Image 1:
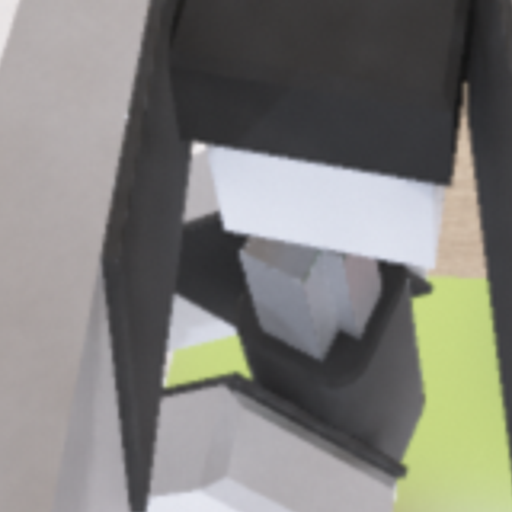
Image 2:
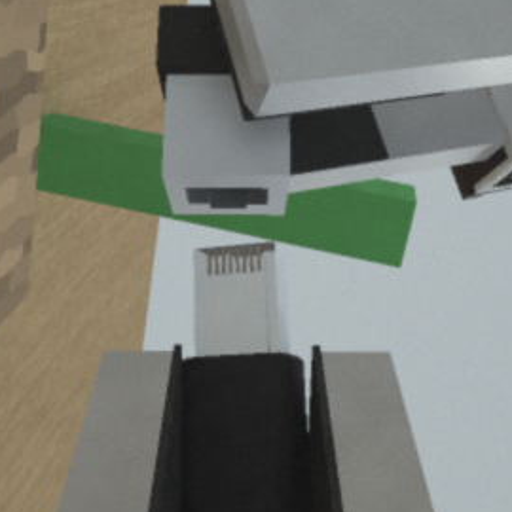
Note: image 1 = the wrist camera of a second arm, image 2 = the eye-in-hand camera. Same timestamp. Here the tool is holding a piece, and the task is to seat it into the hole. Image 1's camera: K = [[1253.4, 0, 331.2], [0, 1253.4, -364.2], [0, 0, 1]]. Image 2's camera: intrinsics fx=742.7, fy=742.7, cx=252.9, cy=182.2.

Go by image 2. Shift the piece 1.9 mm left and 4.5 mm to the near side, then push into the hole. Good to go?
No. That move goes the wrong way. Swing the piece's tail end 2 degrees left and 3 degrees to the near side, pivoting on its tip. Roll it 16 degrees clockwise, as seen from its tail end. Shift the piece 1.9 mm left and 4.5 mm to the far side. Then slide it straight in.

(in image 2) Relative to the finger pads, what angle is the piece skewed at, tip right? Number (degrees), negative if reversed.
-2

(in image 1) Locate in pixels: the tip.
[302, 211]

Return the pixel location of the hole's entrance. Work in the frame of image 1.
[349, 145]

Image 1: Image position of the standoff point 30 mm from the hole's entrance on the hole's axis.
[362, 294]

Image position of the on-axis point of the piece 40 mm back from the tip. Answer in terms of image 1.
[345, 400]

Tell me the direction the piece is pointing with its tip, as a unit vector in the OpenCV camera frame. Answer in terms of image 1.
[-0.11, -0.80, -0.60]

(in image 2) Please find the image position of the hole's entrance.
[227, 196]

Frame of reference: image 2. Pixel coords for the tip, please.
[240, 249]

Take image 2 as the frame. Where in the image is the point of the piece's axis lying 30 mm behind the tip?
[247, 476]

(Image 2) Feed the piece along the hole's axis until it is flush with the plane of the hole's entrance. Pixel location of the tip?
[240, 186]

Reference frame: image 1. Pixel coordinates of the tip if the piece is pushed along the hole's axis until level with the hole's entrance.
[295, 158]

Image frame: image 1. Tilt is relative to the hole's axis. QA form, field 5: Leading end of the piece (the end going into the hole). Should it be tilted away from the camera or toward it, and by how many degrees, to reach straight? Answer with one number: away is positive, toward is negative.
-3°

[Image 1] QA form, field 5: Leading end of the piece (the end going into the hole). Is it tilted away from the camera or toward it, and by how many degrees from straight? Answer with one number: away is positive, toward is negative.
3°
